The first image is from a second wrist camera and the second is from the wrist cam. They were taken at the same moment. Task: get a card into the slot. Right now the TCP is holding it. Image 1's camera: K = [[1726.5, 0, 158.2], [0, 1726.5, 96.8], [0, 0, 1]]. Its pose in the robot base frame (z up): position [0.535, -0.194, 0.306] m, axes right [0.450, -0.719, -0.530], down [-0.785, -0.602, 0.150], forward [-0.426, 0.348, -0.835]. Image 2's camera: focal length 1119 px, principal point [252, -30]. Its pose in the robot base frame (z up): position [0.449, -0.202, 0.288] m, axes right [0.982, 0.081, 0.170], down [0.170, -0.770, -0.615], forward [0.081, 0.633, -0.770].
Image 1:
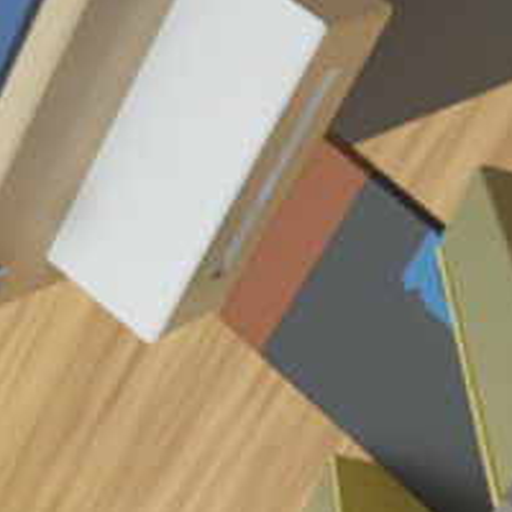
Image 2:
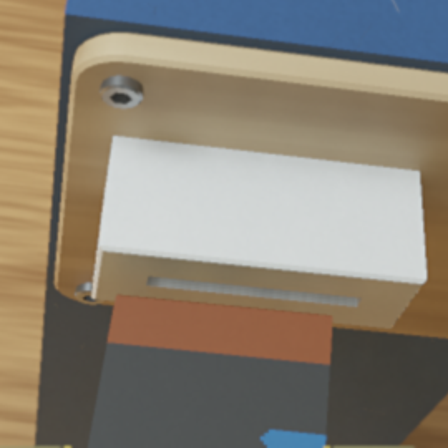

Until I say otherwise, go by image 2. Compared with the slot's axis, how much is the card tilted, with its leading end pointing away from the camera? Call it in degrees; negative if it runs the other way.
0.6
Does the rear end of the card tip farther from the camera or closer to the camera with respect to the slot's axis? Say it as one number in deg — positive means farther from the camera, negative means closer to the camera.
-0.6
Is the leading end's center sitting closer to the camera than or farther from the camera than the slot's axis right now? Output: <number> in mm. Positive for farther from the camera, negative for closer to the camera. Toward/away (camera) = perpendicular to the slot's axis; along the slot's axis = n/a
-1.5
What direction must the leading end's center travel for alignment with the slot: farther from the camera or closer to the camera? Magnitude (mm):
Farther, 1.5 mm
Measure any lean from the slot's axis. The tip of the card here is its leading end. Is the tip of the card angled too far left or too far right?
Too far right
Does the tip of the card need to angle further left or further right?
Further left
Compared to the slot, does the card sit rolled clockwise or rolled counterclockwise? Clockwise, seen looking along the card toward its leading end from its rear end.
Counterclockwise
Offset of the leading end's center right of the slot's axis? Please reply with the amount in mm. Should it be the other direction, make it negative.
-3.3
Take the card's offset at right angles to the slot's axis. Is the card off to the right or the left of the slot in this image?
The left
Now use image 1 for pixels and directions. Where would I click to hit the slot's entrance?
[272, 178]
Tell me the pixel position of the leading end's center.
[272, 226]
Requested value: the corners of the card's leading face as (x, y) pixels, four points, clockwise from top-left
[321, 136], [333, 129], [228, 308], [216, 316]
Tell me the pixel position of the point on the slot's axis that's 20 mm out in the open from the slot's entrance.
[444, 308]
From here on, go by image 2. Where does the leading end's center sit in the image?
[224, 307]
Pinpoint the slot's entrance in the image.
[254, 291]
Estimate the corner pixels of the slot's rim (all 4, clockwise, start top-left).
[148, 276], [362, 298], [356, 306], [146, 285]
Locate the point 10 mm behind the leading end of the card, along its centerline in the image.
[213, 398]
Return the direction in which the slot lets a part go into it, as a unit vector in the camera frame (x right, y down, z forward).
[0.03, -0.78, 0.63]
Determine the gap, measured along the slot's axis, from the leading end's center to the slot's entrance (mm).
2.6 mm
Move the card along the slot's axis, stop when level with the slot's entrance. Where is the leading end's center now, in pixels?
[225, 285]
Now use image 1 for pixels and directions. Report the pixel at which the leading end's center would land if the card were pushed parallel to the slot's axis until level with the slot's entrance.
[251, 210]
